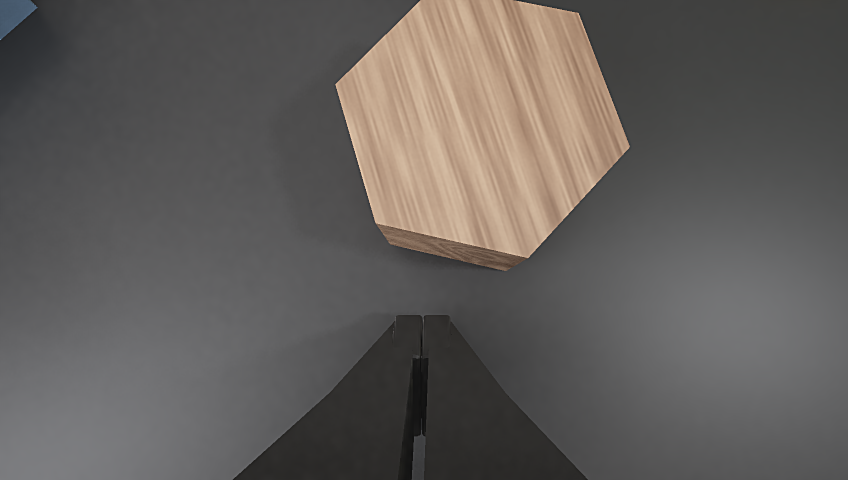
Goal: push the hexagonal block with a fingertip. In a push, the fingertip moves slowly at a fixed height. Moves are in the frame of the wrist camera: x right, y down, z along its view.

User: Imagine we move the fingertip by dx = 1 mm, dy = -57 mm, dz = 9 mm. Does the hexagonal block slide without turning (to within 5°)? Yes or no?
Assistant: No

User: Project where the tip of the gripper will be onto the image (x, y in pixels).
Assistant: [426, 131]

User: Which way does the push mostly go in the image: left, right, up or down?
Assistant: up
